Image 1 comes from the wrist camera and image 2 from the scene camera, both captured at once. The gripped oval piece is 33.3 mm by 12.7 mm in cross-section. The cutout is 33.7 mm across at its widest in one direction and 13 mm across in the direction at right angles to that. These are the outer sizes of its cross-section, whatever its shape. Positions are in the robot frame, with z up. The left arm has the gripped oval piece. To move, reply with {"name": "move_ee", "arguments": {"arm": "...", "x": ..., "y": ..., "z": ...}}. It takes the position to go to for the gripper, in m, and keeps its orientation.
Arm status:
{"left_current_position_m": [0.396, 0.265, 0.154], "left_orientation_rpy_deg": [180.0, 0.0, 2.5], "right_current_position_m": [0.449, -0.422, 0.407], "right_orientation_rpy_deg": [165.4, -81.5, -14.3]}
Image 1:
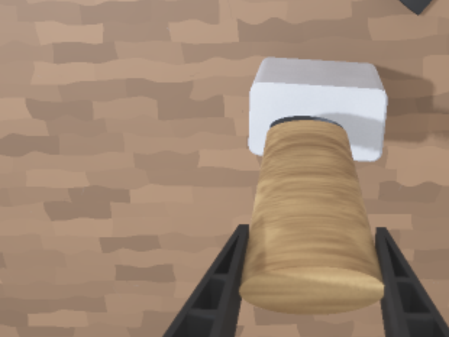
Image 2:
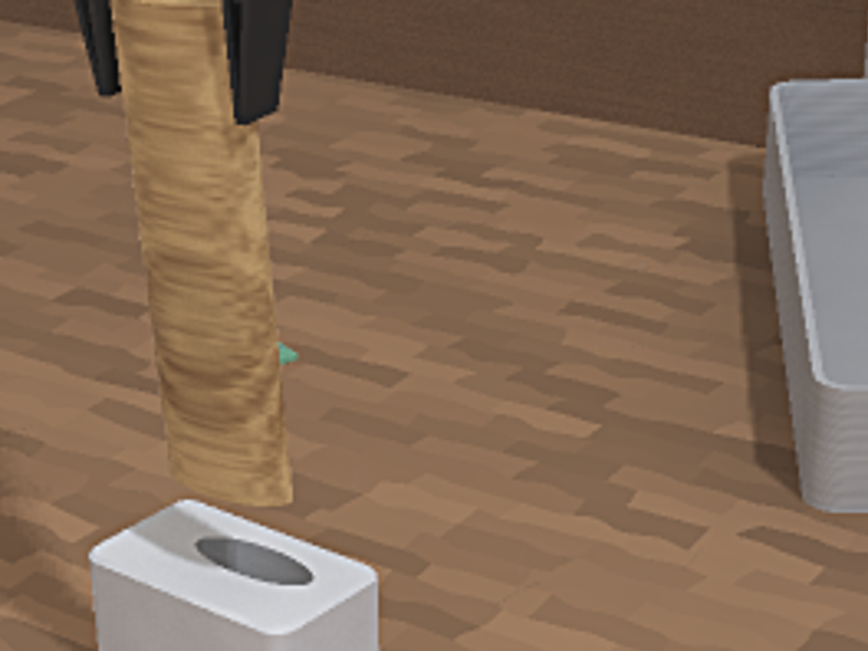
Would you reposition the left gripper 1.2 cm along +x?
{"name": "move_ee", "arguments": {"arm": "left", "x": 0.408, "y": 0.265, "z": 0.154}}
